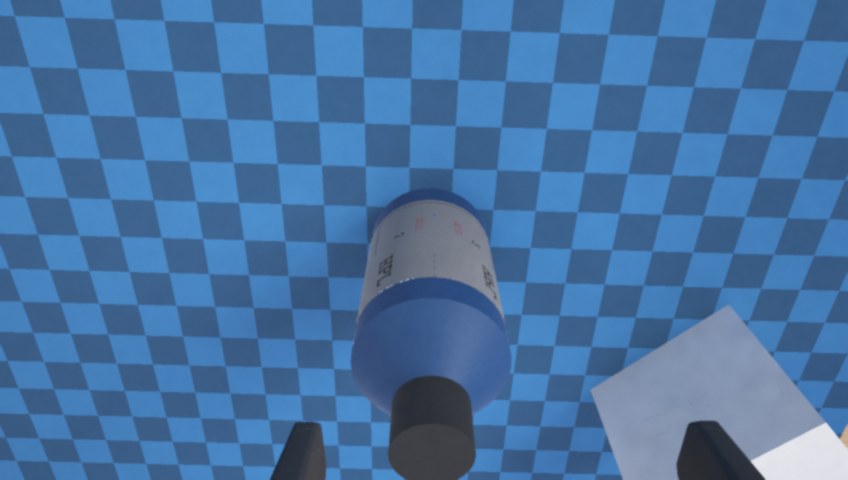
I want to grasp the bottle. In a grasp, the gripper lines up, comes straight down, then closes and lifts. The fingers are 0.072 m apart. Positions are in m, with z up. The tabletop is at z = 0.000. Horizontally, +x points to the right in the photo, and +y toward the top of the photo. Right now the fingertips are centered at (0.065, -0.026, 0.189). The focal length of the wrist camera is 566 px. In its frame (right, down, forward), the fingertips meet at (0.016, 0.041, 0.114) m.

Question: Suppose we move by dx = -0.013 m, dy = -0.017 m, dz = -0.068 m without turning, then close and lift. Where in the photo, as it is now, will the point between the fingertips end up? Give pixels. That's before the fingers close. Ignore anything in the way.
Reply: (432, 314)

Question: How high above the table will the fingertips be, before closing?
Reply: 0.121 m

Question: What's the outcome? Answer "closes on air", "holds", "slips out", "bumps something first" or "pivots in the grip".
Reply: closes on air

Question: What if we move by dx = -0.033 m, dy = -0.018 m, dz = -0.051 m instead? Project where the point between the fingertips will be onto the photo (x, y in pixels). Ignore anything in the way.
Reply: (367, 350)
